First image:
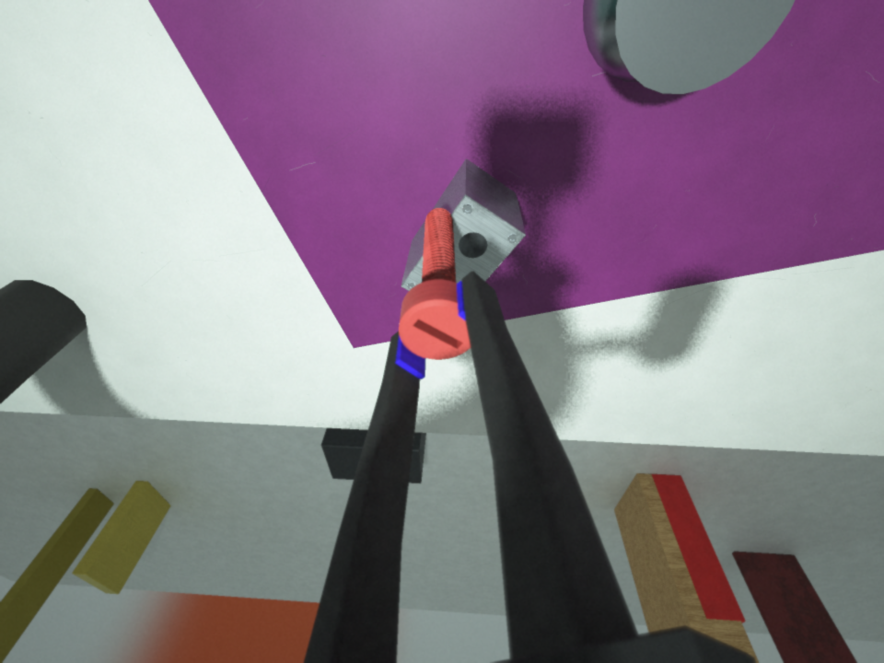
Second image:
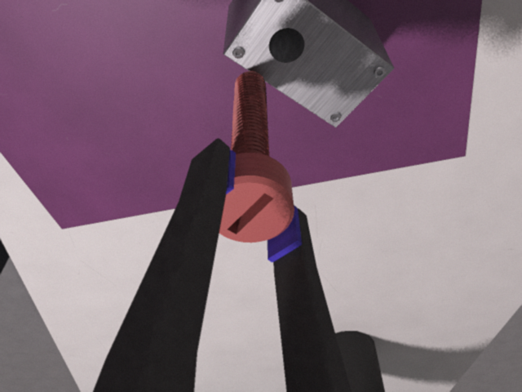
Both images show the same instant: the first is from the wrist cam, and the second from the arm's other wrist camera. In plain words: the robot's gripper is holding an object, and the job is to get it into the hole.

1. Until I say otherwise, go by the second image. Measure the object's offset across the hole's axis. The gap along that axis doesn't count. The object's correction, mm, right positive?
18.9 mm
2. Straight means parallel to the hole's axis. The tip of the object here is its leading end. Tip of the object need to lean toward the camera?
Yes
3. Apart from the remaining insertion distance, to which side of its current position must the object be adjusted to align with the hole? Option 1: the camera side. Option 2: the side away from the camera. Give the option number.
1
